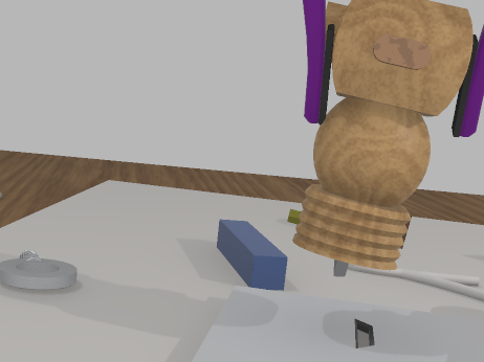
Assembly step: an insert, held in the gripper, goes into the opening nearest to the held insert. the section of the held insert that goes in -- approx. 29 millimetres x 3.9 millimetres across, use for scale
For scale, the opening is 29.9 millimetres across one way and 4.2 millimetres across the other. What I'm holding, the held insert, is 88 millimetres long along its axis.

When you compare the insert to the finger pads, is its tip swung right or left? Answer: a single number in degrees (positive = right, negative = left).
-8
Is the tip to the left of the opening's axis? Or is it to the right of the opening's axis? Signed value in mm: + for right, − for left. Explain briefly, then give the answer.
Tip at [339, 269], opening at [364, 333]
Gap along the axis ≈ 20.8 mm
Pushed straight in, it lands at [330, 328]
Its miss has a component of 33.8 px left
Scale that way ≈ 2.99 px/mm
Offset = 33.8 / 2.99 = 11.3 mm
Final answer: -11.3
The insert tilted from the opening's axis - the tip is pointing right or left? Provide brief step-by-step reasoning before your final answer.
Tip at [339, 269]
50 mm back along its center line: [379, 122]
If it were straight, that would be at [360, 119]
The difference has a component of 19.1 px right
At about 3.14 px/mm, that's 19.1 / 3.14 = 6.1 mm
Its top leans asin(6.1 / 50) = 7° that way, so its tip points left
Final answer: left
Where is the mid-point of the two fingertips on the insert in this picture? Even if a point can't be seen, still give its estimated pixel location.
[388, 127]
